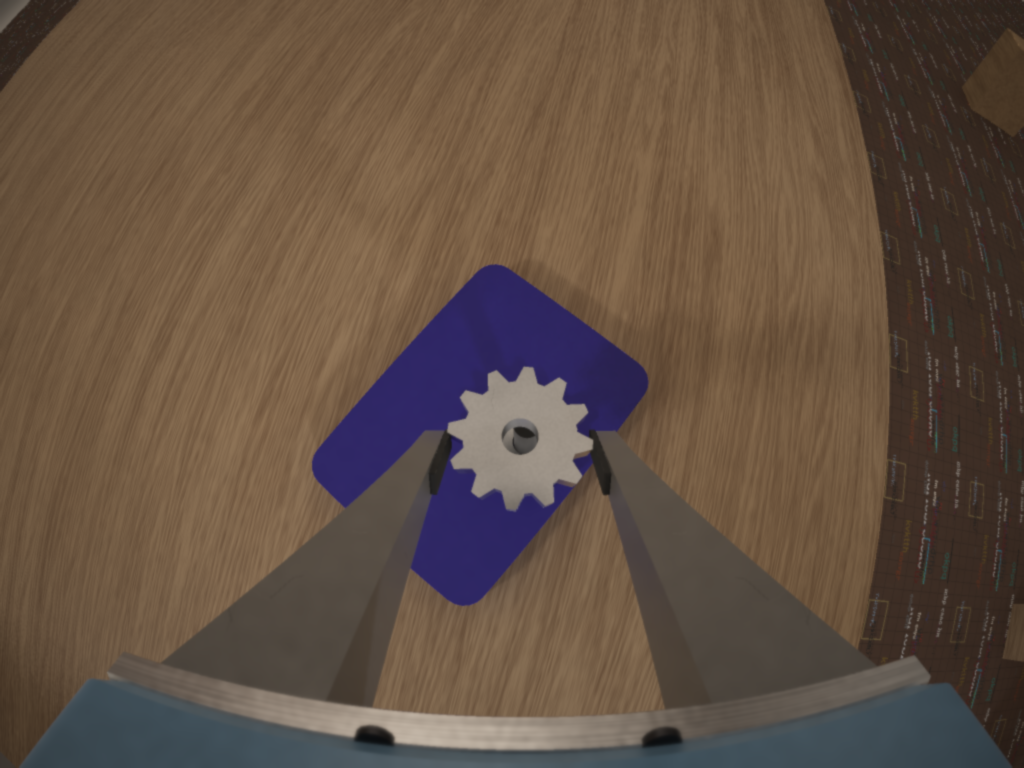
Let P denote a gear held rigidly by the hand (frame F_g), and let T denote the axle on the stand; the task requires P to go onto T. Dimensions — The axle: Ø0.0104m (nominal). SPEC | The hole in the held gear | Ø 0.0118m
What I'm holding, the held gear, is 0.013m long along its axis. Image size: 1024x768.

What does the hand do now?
Shift the gear 2.6 mm right and 9.0 mm up in the image. Then push it straight on.
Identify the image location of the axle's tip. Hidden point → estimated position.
(527,424)
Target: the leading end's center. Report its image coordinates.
(520,443)
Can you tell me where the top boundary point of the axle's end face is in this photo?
(527,410)
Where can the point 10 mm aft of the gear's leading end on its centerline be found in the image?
(520,438)
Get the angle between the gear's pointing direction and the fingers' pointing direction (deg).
32.5
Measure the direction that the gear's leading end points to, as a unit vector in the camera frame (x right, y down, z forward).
[0.02, 0.28, 0.96]
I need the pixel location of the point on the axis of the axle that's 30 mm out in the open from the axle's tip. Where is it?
(528,404)
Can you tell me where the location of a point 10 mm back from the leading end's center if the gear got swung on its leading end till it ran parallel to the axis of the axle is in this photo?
(520,438)
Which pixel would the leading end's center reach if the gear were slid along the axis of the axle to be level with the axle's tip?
(520,448)
